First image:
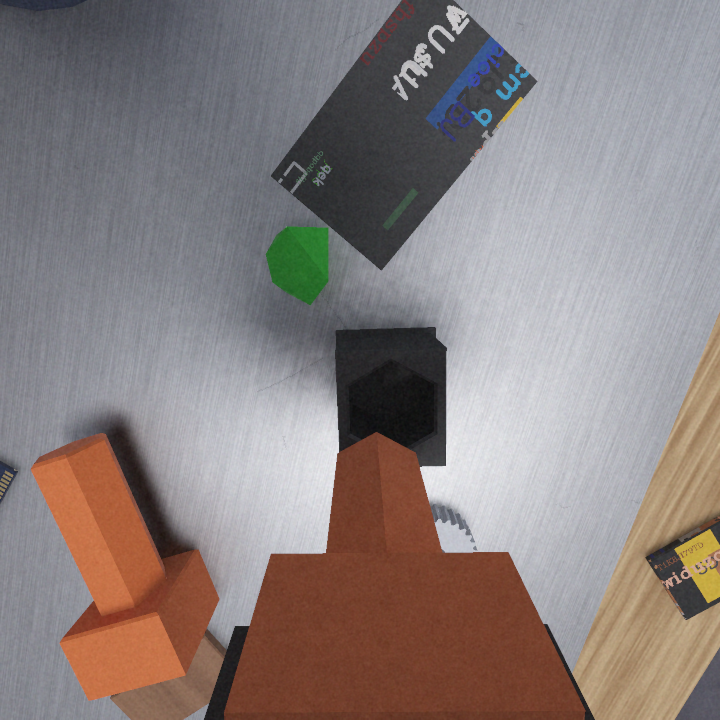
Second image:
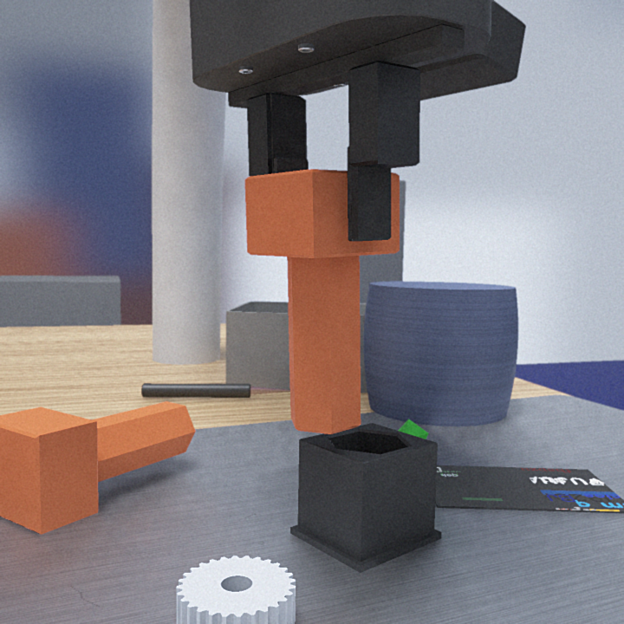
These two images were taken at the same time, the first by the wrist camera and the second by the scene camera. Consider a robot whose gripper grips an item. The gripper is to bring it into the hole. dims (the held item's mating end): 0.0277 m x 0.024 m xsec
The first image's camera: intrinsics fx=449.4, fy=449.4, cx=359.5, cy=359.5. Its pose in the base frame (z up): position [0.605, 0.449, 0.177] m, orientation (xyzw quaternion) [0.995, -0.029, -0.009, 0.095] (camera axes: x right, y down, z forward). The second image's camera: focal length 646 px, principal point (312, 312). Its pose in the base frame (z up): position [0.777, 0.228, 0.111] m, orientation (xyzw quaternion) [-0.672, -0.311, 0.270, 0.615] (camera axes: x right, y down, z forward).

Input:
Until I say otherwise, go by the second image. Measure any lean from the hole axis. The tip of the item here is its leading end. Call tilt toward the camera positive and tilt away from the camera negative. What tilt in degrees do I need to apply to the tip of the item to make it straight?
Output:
+3°
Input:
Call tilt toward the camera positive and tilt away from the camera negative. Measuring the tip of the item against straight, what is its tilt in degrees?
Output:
-3°
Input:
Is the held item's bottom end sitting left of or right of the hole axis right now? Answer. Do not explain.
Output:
left
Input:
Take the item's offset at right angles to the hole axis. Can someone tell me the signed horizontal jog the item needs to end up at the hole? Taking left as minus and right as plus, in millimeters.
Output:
+16.4 mm
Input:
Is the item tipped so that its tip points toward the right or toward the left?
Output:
Its tip points toward the right.
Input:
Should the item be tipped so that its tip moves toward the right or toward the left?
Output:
Its tip should move toward the left.
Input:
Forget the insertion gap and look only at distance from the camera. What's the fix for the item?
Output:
Move it away from the camera.
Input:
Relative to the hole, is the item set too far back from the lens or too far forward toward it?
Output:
Too far forward toward the lens, 7.8 mm.
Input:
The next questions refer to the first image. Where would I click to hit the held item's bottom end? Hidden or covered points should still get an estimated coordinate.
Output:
(376, 471)
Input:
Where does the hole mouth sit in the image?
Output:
(391, 410)
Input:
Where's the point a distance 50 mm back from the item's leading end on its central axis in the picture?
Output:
(384, 590)
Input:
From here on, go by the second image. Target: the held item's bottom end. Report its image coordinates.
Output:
(325, 423)
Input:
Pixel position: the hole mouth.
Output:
(368, 440)
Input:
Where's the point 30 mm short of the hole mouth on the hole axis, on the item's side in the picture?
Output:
(370, 363)
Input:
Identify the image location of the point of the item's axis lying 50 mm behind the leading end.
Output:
(322, 289)
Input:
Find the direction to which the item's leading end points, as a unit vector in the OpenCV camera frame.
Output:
[0.02, 0.99, 0.14]
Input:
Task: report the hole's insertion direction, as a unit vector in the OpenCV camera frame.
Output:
[-0.02, 1.00, 0.10]
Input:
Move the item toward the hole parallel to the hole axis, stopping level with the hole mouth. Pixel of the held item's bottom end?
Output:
(324, 445)
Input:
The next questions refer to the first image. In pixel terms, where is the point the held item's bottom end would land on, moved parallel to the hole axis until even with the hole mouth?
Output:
(375, 461)
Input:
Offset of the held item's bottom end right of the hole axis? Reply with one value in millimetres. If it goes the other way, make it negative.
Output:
-7.1
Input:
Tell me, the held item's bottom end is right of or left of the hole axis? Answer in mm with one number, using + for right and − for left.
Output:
-7.1
